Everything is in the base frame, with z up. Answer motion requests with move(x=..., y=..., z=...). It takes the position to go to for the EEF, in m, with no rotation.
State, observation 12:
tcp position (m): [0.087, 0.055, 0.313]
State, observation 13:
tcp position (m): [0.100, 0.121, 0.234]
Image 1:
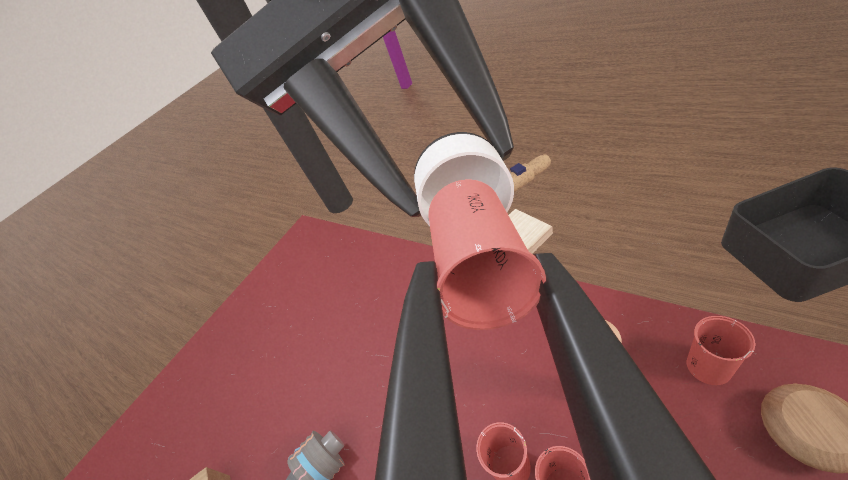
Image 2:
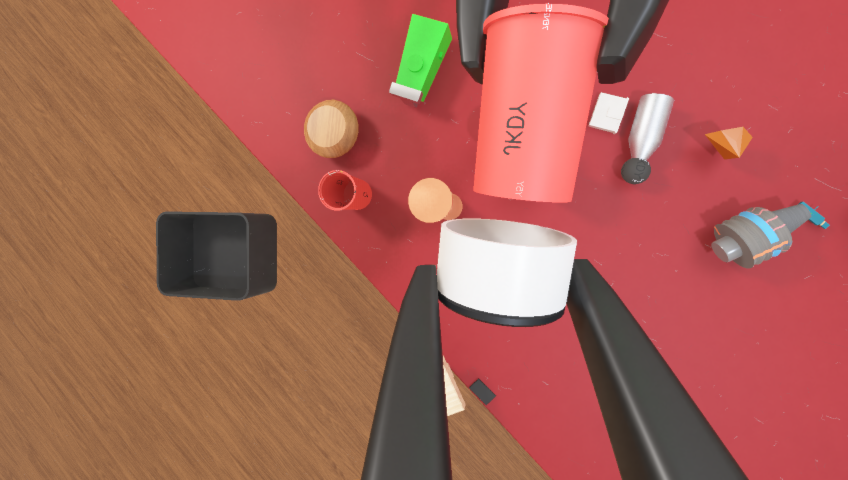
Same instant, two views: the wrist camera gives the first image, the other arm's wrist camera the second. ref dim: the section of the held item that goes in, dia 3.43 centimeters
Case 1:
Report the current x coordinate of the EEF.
0.100 m
